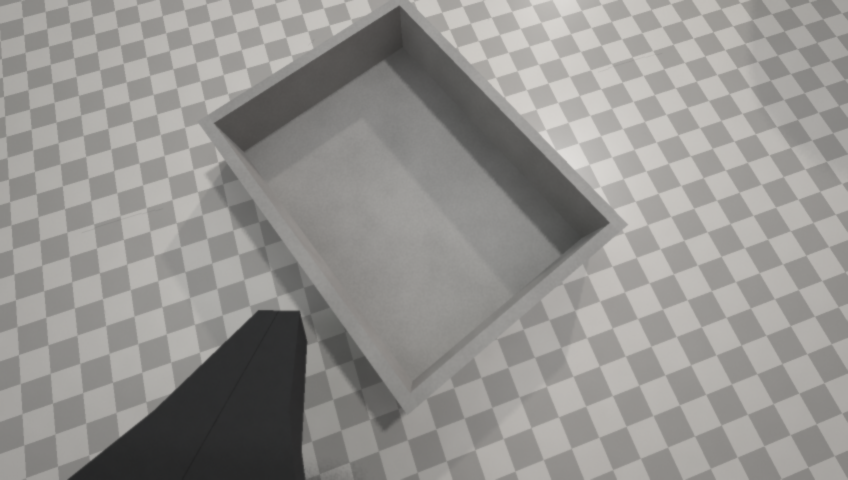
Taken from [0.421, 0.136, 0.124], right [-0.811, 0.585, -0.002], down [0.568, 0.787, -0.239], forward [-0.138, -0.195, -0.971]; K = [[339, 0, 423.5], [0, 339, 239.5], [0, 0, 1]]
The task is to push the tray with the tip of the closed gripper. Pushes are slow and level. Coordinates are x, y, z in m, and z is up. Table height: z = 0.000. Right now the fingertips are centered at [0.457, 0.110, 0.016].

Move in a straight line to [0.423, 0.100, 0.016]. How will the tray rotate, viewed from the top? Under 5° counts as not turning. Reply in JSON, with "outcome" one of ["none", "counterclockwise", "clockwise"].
{"outcome": "none"}
